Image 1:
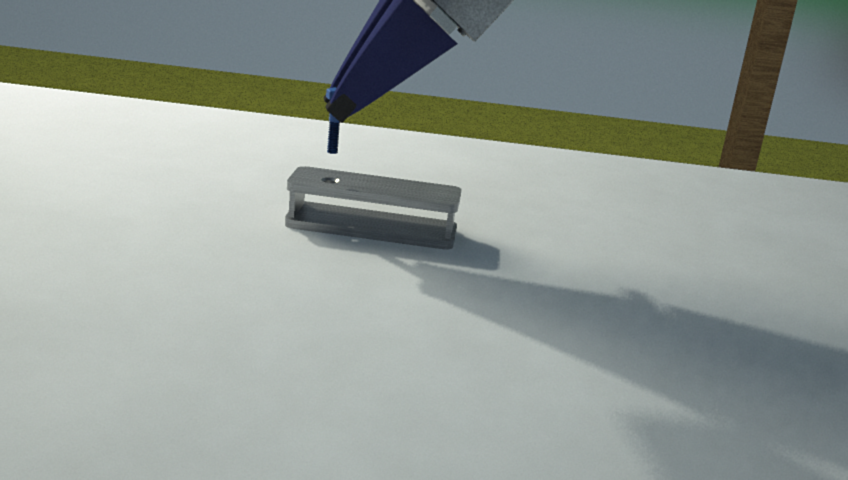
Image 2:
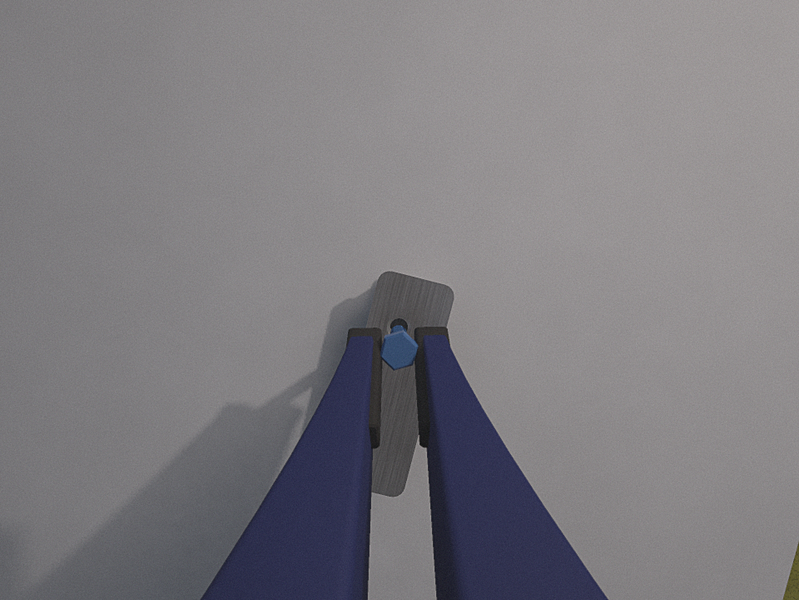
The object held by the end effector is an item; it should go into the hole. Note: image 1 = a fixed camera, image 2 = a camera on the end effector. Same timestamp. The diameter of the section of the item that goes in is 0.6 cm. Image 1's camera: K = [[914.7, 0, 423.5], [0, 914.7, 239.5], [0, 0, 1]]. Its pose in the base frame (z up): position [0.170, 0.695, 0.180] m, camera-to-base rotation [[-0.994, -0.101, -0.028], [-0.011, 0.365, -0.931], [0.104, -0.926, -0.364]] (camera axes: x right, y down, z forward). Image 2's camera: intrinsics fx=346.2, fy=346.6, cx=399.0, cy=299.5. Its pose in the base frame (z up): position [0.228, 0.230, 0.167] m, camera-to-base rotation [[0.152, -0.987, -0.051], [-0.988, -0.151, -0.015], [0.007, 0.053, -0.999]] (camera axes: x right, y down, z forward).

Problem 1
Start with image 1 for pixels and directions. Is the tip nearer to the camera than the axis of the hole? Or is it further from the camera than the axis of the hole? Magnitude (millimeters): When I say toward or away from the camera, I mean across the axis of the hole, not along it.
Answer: nearer, 0.3 mm

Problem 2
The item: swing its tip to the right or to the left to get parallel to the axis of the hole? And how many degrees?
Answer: 0.0 degrees

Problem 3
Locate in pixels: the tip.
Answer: (332, 152)

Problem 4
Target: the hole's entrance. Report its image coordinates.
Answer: (330, 180)

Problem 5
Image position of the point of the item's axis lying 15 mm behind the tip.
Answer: (334, 125)

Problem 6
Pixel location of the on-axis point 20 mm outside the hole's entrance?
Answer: (333, 144)

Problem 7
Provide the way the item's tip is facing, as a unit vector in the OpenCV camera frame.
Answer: [-0.10, 0.92, 0.37]

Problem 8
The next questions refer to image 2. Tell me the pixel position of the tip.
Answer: (398, 333)

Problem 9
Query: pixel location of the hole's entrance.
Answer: (399, 327)

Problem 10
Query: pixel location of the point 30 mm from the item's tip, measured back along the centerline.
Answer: (398, 349)

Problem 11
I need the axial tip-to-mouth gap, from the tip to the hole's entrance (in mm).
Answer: 15.6 mm

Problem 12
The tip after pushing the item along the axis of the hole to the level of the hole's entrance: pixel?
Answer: (398, 327)

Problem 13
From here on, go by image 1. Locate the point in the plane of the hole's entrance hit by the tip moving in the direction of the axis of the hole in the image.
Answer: (330, 180)
